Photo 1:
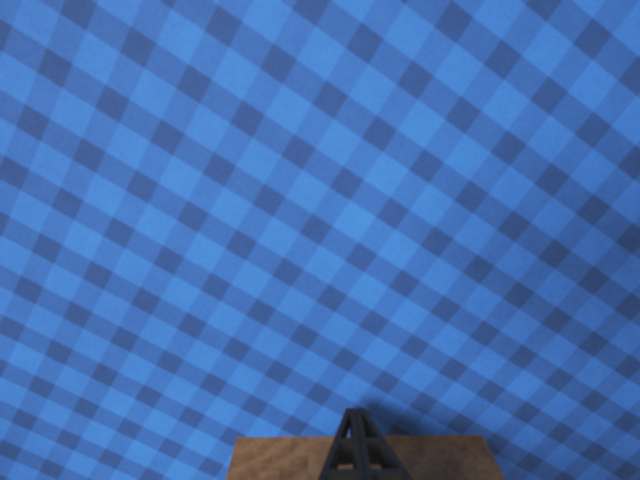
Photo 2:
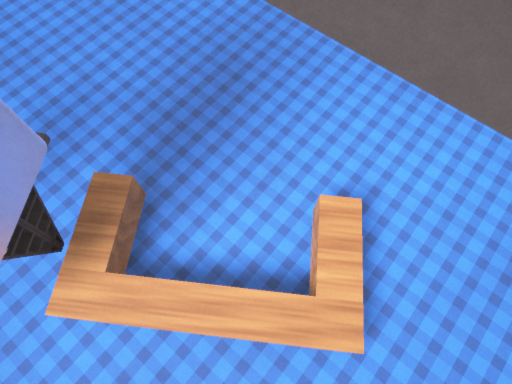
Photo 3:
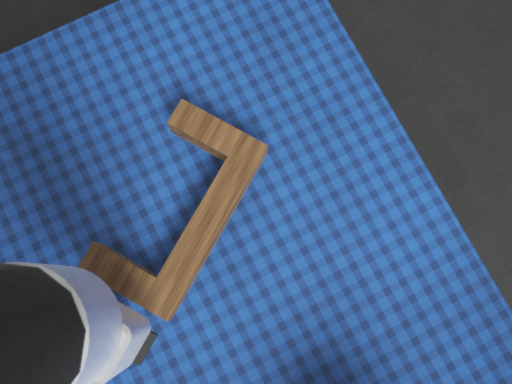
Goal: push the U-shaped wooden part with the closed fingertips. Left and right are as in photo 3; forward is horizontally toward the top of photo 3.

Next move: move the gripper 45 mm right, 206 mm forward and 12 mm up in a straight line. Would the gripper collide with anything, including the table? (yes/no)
yes
